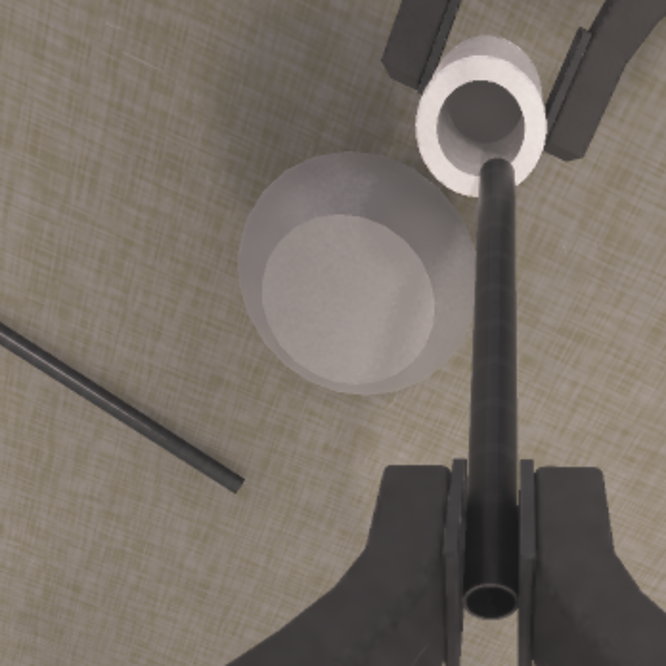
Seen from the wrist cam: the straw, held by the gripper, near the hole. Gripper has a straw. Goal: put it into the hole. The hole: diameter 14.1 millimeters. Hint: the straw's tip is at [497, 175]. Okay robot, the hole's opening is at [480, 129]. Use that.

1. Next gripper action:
Tilt the straw's tail end 15 degrees toward the top of the picture, pivoting on its tip. Shift the straw 0.006 m toward the top of the picture. Then slide it straight in.

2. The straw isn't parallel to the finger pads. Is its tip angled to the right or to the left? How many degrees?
left, 1 degree

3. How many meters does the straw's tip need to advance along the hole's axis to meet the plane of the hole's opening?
Hard to tell when looking along the axis: about 0.000 to 0.013 m. A side view would settle it.

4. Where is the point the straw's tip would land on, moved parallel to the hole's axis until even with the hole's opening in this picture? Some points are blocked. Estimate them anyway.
[497, 172]

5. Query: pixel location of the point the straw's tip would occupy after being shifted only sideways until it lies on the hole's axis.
[480, 132]
